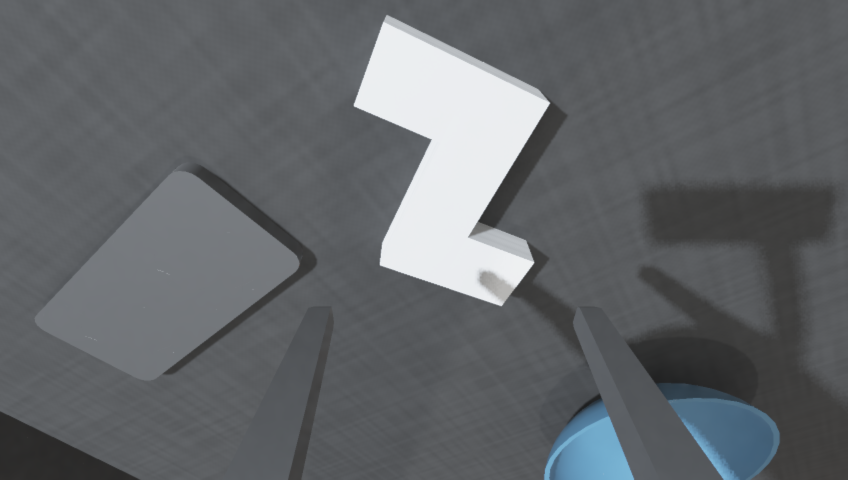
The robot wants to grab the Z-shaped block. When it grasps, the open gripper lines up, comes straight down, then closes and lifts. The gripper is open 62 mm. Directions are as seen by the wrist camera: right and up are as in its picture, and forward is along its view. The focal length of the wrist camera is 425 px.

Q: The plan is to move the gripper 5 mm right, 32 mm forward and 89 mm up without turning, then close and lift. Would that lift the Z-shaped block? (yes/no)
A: no

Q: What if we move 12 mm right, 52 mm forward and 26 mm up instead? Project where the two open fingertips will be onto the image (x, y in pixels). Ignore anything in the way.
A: (395, 219) and (558, 220)

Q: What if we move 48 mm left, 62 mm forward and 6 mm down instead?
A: (245, 300) and (400, 301)

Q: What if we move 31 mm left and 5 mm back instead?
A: (200, 318) and (457, 318)

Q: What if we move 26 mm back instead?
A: (302, 336) and (620, 336)
